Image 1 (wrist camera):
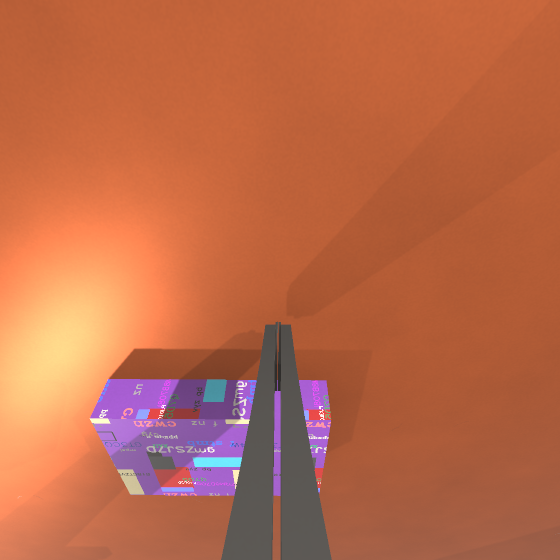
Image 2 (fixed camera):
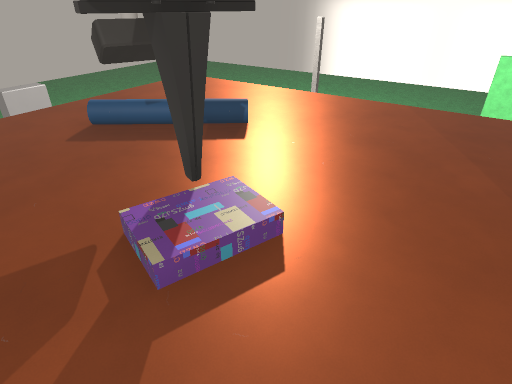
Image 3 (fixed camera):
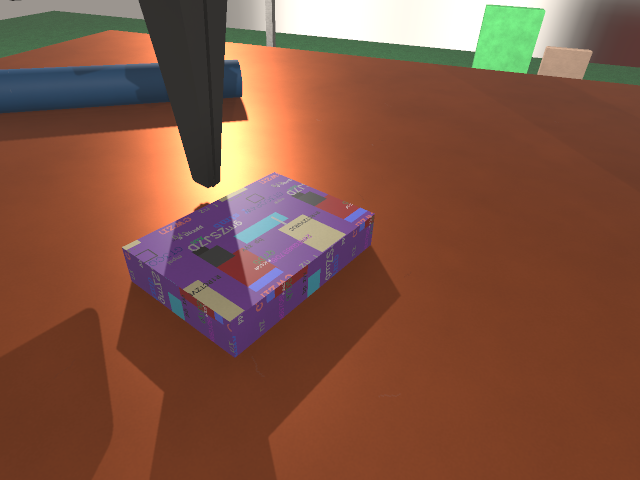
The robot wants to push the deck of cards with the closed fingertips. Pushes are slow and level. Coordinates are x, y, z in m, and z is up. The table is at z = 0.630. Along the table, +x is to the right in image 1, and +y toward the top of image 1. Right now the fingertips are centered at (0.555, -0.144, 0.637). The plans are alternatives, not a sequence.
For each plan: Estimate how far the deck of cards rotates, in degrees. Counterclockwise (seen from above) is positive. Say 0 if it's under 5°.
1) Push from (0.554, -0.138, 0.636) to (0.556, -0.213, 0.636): -41
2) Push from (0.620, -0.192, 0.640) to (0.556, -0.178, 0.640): 14
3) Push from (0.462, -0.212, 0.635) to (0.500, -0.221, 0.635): 6
